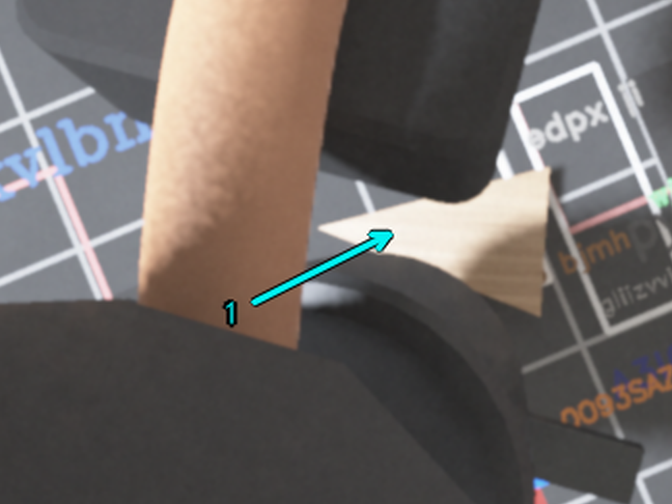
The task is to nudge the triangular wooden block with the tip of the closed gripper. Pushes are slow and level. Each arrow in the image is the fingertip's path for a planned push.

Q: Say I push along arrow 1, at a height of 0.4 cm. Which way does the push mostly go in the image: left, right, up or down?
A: right

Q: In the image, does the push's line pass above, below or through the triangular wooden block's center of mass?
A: Above it

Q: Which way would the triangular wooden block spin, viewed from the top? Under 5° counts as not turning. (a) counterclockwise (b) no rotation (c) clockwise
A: c
